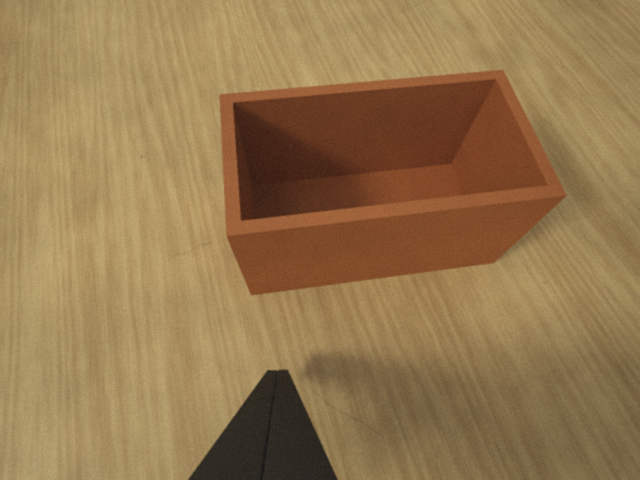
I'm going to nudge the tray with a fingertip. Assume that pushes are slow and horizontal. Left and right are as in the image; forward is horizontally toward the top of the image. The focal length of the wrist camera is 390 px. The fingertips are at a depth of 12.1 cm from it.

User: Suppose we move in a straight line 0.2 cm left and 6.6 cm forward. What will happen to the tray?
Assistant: It slides, and turns clockwise by about 30° (seen from above).

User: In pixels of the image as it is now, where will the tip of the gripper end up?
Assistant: [280, 197]

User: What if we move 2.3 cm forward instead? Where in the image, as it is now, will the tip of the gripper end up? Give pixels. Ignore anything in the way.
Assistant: [281, 306]

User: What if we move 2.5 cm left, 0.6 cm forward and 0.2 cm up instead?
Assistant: [199, 356]

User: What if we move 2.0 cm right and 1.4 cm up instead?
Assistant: [346, 372]

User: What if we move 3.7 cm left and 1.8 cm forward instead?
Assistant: [168, 321]
